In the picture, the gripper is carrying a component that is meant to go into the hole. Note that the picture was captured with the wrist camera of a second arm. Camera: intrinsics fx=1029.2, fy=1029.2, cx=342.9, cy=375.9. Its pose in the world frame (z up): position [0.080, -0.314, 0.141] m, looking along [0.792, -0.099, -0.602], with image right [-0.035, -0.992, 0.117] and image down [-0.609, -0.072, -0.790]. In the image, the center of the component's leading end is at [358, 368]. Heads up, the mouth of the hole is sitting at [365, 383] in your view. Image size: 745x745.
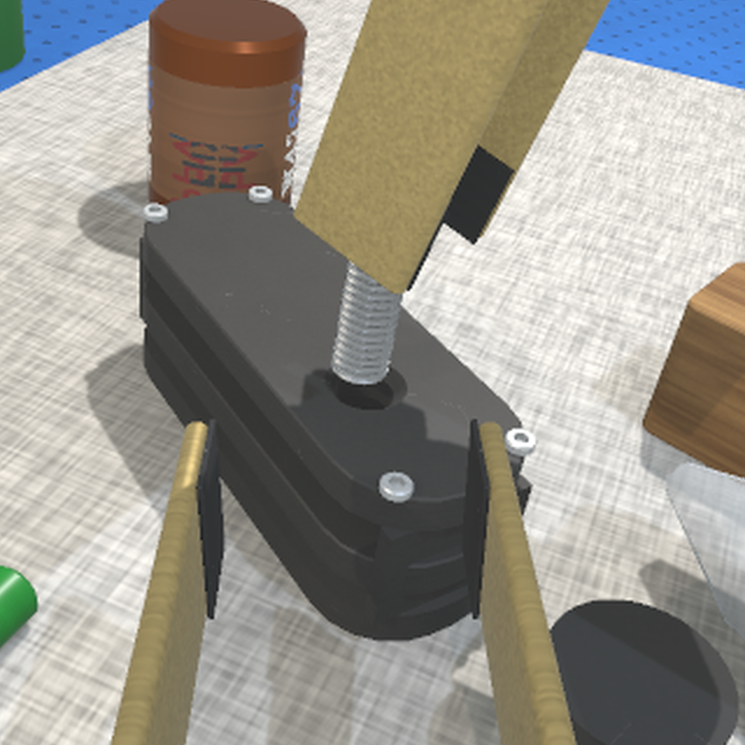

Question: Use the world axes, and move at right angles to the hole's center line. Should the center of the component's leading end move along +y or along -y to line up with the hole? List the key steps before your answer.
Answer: Move right ≈ 1.6 mm, along [-0.15, -0.99, 0.00]
Move to the far side ≈ -0.9 mm, along [0.99, -0.15, 0.00]
y: 1.6 × -0.99 + -0.9 × -0.15 = -1.4 mm
=> -y
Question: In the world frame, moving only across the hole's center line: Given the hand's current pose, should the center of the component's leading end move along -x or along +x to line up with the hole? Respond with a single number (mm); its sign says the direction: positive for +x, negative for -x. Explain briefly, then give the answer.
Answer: Move right ≈ 1.6 mm, along [-0.15, -0.99, 0.00]
Move to the far side ≈ -0.9 mm, along [0.99, -0.15, 0.00]
x: 1.6 × -0.15 + -0.9 × 0.99 = -1.1 mm
=> -1.1
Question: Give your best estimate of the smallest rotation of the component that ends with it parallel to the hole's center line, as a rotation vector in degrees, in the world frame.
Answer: [-2, -1, 0]
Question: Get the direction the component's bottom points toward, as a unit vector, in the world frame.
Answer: [-0.02, 0.03, -1.00]
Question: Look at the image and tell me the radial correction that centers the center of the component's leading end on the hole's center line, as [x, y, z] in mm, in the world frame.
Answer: [-1.1, -1.4, 0.0]
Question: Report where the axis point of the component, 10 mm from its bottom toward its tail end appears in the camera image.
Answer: [368, 320]
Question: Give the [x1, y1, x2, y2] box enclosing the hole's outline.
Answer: [336, 365, 395, 402]
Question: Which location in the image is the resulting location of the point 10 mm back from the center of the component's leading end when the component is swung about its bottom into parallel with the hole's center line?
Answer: [366, 320]
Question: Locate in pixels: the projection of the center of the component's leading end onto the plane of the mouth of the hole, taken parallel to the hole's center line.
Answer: [357, 378]
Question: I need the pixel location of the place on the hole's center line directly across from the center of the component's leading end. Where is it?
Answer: [367, 373]
